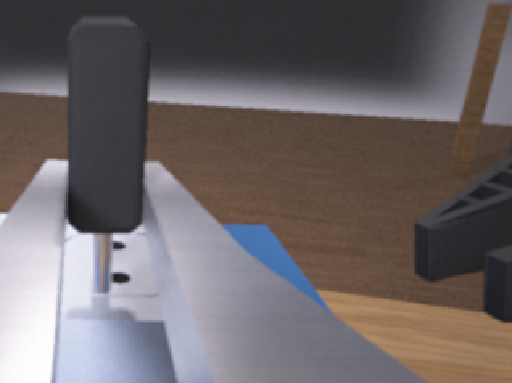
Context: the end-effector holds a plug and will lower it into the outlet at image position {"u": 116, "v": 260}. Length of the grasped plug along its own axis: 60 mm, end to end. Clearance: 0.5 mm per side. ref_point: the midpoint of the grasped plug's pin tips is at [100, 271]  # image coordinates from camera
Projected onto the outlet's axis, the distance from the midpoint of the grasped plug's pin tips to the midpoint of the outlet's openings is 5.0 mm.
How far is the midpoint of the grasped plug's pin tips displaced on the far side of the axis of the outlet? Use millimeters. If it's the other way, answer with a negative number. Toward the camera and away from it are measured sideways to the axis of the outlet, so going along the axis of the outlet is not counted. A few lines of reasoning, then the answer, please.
Tip at [100, 271], outlet at [116, 260]
Gap along the axis ≈ 5.0 mm
Pushed straight in, it lands at [100, 288]
Its miss has a component of 28.3 px towards the camera
Scale that way ≈ 1.85 px/mm
Offset = 28.3 / 1.85 = 15.3 mm
Final answer: -15.3

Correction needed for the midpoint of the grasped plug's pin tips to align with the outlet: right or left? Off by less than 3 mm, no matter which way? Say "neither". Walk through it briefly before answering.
Tip at [100, 271], outlet at [116, 260]
Gap along the axis ≈ 5.0 mm
Pushed straight in, it lands at [100, 288]
Its miss has a component of 15.6 px left
Scale that way ≈ 3.76 px/mm
Offset = 15.6 / 3.76 = 4.1 mm
Final answer: Right

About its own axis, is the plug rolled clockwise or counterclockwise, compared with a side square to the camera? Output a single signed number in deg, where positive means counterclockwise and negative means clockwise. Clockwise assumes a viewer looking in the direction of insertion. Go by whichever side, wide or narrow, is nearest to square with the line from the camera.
2

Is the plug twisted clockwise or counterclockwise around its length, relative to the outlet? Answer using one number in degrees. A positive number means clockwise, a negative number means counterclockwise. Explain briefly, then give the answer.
Across its tip, its midline runs from [92, 270] to [109, 271]
Matched to the outlet, that would run from [92, 270] to [109, 271]
So it's rolled about 0°
Final answer: 0

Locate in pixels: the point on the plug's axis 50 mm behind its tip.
[105, 69]

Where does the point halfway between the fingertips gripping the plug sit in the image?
[102, 171]

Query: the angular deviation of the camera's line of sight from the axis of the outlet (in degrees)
62°

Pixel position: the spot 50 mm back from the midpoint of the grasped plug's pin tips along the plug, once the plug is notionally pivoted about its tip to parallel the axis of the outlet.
[106, 69]

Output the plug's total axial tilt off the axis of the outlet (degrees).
0°
